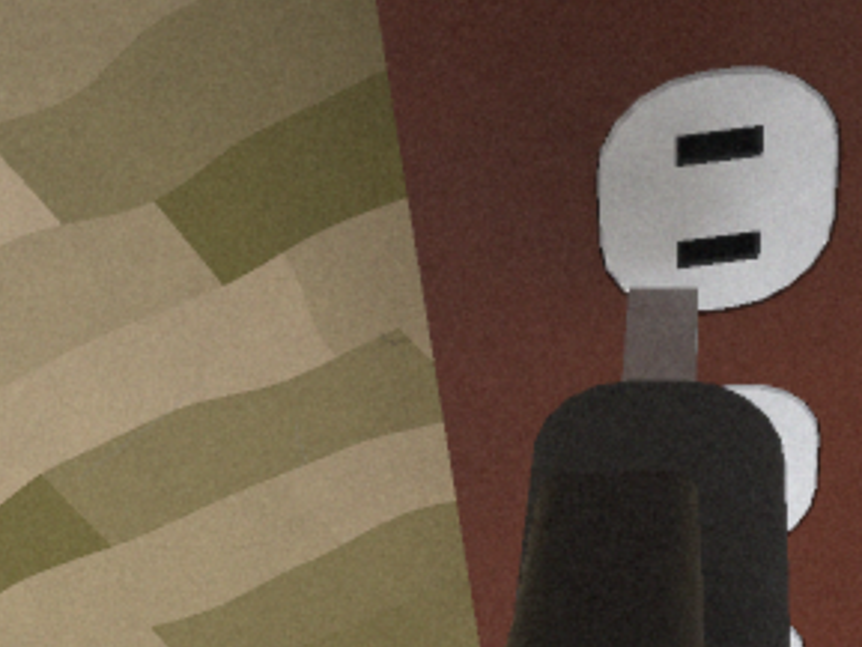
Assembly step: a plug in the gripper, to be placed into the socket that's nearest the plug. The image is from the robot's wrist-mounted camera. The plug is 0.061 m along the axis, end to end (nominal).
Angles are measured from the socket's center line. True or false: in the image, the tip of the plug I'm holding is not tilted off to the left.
True
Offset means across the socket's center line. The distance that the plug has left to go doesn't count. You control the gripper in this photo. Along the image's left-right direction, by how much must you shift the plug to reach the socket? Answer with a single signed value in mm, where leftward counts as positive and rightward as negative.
-8.3 mm
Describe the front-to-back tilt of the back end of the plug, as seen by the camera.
Leaning toward the camera
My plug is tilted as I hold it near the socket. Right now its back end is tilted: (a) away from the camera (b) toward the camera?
b
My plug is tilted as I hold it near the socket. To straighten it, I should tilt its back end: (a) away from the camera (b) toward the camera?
a
